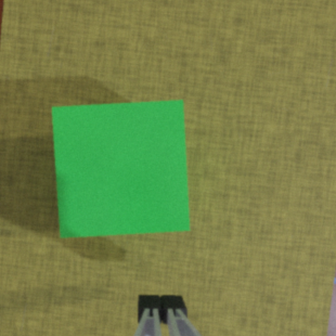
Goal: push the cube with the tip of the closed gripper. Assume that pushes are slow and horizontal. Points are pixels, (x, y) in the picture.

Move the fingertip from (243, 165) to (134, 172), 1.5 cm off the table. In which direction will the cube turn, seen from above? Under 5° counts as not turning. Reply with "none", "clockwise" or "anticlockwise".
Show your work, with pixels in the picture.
In the picture, it goes mostly left.
The center of mass is at (125, 173).
The push's line passes through the center of mass.
Pushing left, through the center of mass, slides it with almost no turn.
Answer: none
